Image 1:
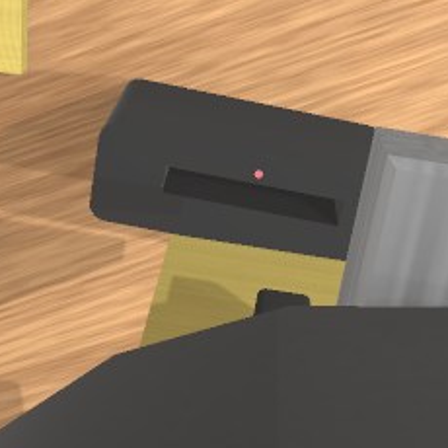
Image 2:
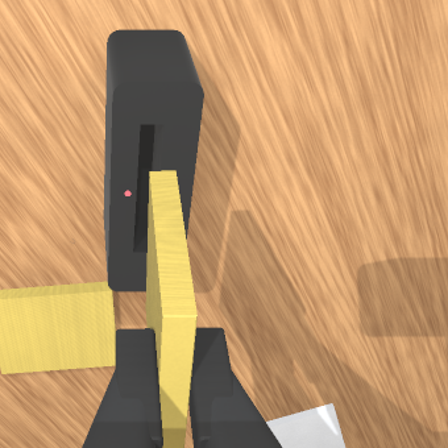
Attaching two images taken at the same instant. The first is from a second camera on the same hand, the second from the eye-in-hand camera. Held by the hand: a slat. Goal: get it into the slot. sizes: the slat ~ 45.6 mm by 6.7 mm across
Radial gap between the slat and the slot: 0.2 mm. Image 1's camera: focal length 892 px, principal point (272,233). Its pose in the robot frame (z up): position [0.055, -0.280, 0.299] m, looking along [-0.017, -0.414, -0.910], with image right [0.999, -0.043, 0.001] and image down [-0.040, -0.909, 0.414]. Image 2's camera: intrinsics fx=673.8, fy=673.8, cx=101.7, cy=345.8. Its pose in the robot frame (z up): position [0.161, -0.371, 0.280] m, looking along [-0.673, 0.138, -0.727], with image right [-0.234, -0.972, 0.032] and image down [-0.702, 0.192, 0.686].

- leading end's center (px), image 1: (273,264)
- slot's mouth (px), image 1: (253,196)
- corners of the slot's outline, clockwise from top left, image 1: (166,166), (345,201), (338,226), (161,192)
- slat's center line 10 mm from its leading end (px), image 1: (273,283)
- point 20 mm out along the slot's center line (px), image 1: (252,229)
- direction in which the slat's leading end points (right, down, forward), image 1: [0.00, -0.38, 0.93]
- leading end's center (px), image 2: (159,244)
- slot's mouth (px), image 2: (147,193)
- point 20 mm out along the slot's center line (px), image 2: (153,227)
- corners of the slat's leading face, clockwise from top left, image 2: (149,170), (175,170), (168,307), (145,307)
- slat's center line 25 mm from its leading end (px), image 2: (165,303)
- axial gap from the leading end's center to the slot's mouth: 36.0 mm
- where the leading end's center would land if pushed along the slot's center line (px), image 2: (148,179)
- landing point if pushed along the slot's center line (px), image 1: (272,200)
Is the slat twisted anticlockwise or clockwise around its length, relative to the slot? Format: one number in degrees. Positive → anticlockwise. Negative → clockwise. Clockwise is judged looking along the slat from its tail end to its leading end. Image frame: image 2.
2
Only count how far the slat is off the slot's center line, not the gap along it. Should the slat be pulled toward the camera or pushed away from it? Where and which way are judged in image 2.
pushed
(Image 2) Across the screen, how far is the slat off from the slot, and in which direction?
1.1 mm to the right
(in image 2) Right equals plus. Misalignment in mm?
1.1 mm
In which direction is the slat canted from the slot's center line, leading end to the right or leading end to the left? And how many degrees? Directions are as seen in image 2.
2° right
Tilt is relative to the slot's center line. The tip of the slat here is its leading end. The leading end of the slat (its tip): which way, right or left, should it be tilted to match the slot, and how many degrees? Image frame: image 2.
Left, 2°
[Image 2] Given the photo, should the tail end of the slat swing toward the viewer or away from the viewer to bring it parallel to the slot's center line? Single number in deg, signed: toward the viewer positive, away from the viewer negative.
0
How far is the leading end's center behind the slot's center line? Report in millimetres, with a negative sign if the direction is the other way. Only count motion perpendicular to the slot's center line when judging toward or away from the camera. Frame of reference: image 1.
1.0
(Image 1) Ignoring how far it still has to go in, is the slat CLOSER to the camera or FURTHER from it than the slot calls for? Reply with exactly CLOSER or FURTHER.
FURTHER
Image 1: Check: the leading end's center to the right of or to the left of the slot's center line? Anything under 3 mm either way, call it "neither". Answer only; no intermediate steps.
right
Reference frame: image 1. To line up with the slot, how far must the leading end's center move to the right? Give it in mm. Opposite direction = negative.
-4.9
